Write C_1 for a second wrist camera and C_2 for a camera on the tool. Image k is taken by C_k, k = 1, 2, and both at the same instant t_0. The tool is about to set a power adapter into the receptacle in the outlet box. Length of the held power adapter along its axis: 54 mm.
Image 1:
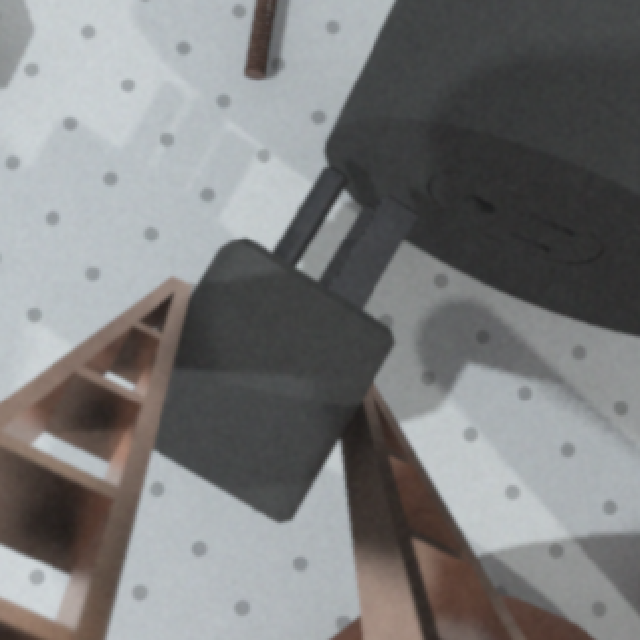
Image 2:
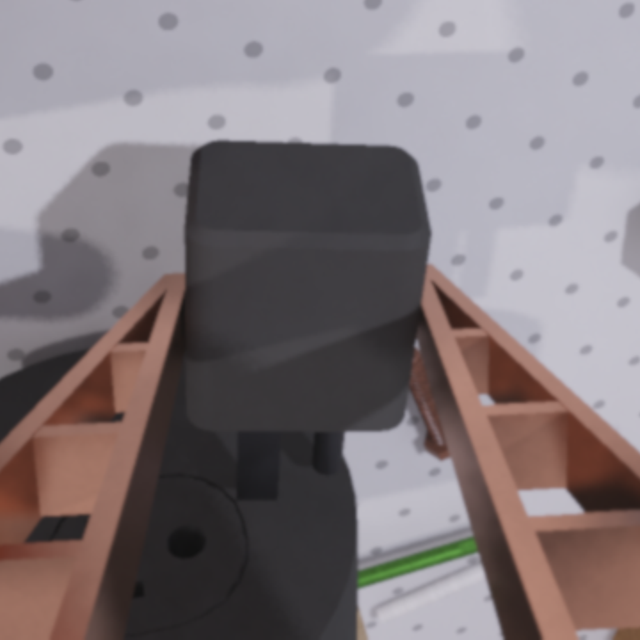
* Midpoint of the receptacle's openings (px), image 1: [512, 219]
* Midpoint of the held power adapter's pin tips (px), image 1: [366, 191]
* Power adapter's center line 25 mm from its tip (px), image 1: [290, 318]
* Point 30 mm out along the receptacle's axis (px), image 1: [436, 386]
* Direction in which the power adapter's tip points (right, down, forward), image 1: [0.51, -0.85, 0.11]
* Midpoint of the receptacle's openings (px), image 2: [147, 550]
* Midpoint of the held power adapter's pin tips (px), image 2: [289, 465]
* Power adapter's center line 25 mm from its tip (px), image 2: [297, 349]
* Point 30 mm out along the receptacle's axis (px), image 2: [122, 419]
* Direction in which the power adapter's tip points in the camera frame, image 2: [-0.09, 0.80, 0.59]
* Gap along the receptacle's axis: 4 mm
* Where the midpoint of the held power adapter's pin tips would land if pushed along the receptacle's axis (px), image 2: [290, 483]
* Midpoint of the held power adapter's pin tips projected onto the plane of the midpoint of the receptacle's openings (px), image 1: [377, 168]
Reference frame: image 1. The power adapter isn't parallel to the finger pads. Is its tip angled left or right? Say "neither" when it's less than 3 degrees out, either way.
Right
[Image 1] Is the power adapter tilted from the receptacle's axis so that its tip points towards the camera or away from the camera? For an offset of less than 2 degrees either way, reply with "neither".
neither
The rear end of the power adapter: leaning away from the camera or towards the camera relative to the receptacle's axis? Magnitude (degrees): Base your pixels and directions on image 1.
1.4 degrees away
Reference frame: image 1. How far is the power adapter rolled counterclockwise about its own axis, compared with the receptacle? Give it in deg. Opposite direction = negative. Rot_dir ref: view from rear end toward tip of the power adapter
-11.0
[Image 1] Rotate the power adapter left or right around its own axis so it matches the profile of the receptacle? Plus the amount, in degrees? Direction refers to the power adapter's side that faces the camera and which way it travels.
11.0 degrees left
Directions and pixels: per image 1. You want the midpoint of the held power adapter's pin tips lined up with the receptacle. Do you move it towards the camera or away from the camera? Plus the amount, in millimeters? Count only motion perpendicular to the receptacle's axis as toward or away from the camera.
5 mm towards
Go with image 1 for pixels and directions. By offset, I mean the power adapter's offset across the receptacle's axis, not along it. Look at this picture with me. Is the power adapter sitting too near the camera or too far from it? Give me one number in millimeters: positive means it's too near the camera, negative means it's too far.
-5 mm
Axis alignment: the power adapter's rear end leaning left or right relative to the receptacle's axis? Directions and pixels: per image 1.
Left
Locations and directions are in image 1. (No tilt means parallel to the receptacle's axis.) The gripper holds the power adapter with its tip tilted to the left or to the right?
The tip is tilted to the right.
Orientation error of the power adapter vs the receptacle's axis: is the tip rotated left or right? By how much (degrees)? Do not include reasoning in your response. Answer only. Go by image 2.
5.0 degrees left
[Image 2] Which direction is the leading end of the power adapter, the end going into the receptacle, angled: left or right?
left
